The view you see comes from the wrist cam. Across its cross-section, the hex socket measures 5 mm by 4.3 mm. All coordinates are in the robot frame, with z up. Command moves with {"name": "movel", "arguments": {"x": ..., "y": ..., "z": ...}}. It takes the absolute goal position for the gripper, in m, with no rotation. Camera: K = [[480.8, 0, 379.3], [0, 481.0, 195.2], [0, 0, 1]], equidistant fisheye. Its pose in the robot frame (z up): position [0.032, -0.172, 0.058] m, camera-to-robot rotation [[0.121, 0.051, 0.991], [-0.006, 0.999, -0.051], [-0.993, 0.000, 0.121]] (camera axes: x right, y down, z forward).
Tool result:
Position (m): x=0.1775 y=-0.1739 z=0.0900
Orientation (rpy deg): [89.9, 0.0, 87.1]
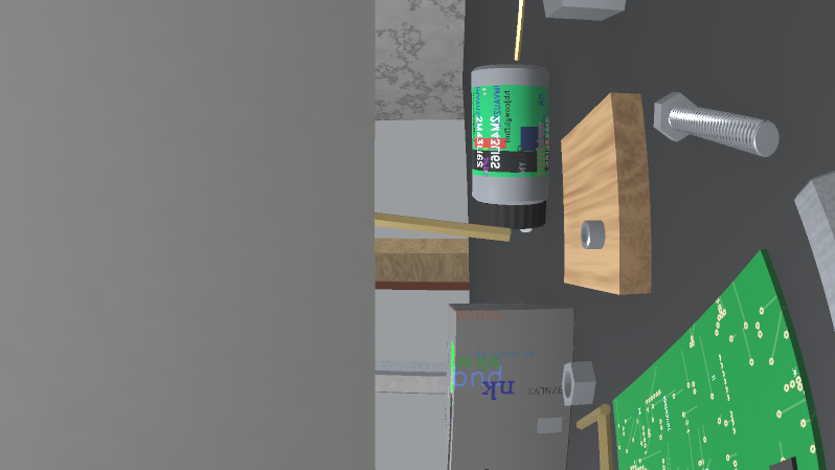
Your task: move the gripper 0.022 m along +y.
{"name": "movel", "arguments": {"x": 0.1775, "y": -0.1519, "z": 0.0900}}

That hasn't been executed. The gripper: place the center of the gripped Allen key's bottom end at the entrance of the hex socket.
{"name": "movel", "arguments": {"x": 0.1781, "y": -0.1737, "z": 0.0673}}
